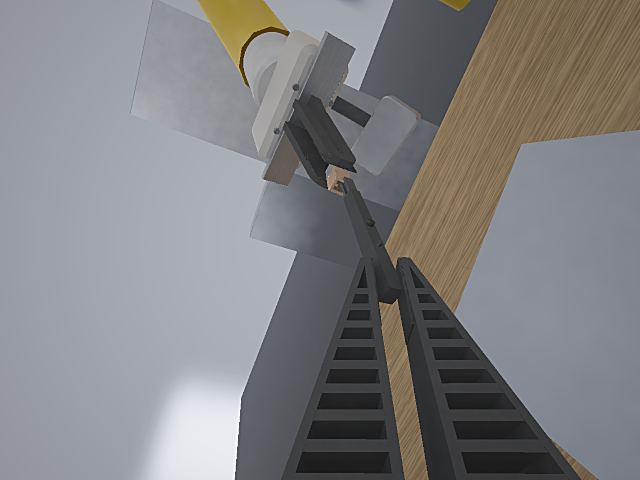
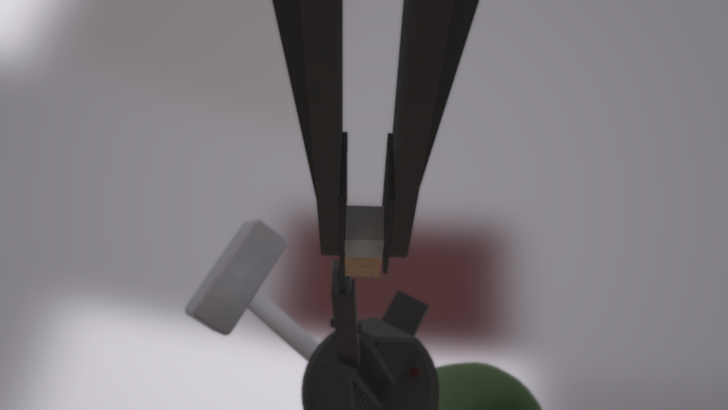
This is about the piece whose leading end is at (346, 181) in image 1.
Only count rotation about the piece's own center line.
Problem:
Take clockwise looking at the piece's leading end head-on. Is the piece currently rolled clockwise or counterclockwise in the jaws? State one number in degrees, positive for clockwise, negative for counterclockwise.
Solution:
-27
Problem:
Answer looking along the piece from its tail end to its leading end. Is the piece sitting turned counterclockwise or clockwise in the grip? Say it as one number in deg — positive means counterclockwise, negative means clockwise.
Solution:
-27
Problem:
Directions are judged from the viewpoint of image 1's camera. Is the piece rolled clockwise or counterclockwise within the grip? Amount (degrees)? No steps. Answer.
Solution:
clockwise, 27°
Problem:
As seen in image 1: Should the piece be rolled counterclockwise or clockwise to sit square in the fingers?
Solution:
counterclockwise
